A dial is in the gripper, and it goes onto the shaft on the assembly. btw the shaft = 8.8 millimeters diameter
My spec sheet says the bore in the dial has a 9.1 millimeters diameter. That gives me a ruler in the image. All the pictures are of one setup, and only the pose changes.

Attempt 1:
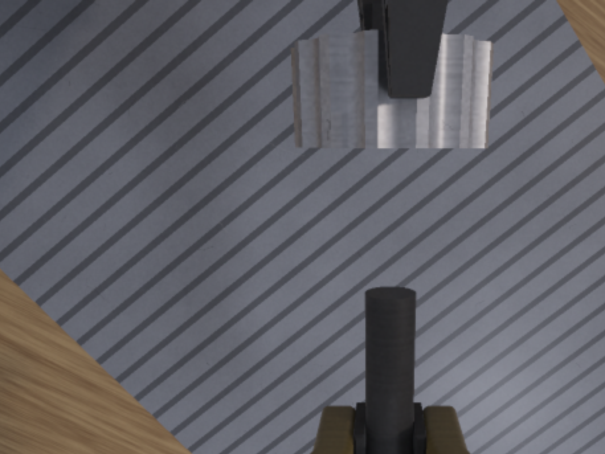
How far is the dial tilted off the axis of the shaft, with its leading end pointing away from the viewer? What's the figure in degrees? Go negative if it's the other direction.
0
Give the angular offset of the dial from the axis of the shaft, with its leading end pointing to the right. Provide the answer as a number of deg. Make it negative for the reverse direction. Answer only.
0
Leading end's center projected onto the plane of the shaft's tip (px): [390, 292]
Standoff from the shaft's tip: 23 mm

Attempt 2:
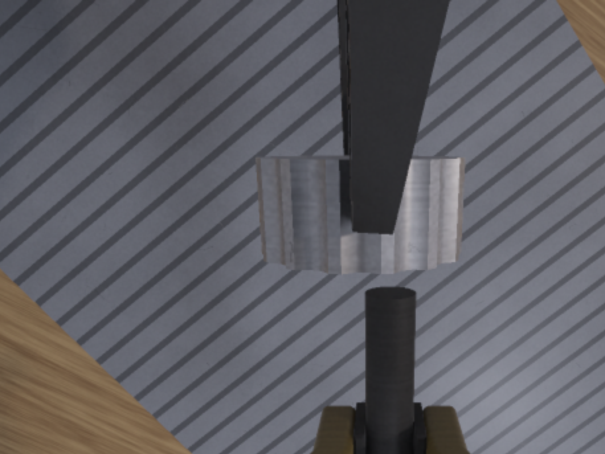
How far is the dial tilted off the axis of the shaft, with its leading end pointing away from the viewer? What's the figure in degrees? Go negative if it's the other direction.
0
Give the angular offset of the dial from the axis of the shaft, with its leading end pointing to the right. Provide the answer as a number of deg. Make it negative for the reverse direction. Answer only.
0
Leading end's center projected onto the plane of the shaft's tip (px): [362, 304]
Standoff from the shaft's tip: 8 mm

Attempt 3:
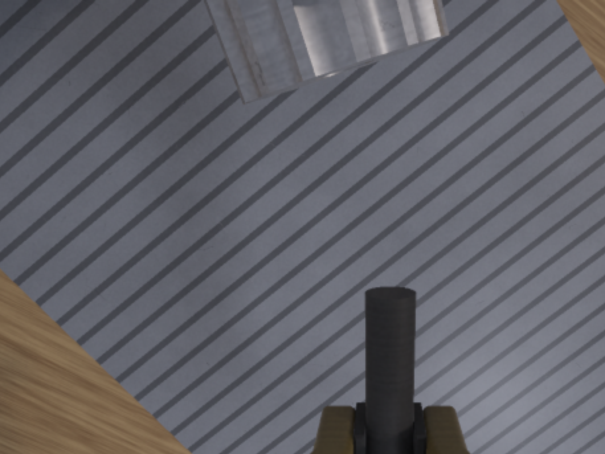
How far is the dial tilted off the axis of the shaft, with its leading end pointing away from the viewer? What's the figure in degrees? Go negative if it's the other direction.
+6
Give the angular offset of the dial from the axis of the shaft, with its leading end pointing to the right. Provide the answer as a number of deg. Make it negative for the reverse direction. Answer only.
+17
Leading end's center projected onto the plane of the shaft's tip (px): [348, 303]
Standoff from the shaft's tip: 34 mm

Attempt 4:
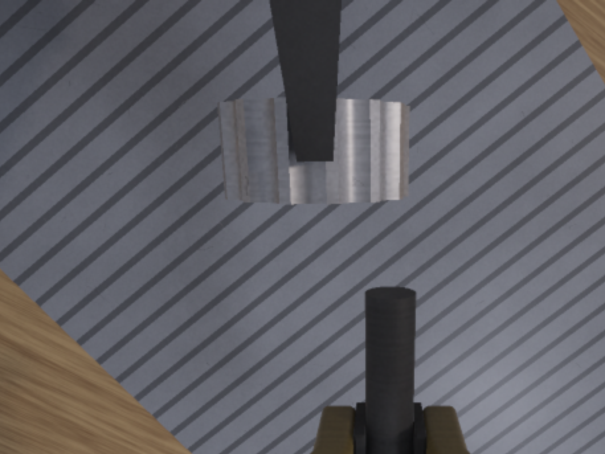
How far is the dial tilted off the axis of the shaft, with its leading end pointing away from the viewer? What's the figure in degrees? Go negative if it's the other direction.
0
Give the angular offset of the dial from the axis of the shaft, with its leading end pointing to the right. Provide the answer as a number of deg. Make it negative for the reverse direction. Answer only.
0
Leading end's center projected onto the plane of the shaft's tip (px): [320, 288]
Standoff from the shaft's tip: 16 mm

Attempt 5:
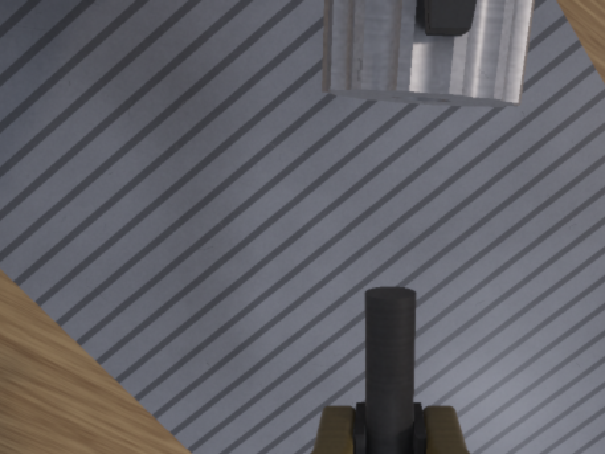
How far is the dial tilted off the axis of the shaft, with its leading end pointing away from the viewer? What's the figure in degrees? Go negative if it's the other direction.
+1
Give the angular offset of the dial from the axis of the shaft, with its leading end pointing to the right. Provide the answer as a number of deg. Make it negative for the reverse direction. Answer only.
-4
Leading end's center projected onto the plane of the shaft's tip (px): [416, 293]
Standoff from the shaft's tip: 31 mm

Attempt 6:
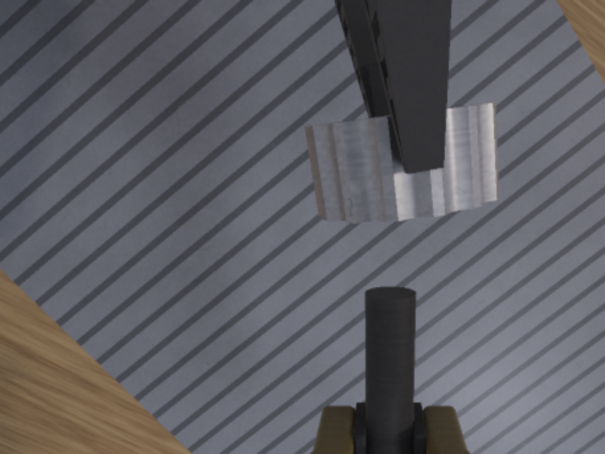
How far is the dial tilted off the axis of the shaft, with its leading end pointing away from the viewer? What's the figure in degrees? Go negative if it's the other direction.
+3
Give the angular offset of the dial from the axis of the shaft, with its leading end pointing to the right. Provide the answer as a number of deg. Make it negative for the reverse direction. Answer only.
+7
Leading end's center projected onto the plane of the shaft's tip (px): [406, 288]
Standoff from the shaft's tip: 15 mm

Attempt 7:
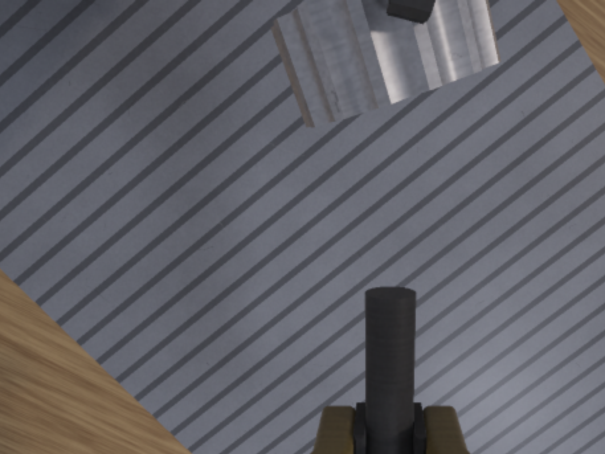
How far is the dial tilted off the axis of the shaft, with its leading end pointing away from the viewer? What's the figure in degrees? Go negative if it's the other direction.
+7
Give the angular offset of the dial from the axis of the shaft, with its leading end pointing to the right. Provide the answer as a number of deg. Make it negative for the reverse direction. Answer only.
+18
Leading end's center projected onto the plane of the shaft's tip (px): [398, 295]
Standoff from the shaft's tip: 31 mm

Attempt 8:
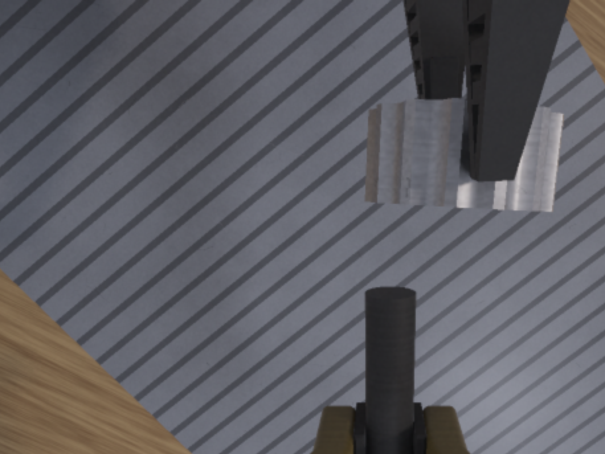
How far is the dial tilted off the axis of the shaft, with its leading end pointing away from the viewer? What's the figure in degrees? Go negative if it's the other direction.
-5
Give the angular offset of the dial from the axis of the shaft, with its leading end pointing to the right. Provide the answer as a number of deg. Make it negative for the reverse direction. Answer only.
-2
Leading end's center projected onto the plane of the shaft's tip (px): [453, 292]
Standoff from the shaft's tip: 14 mm
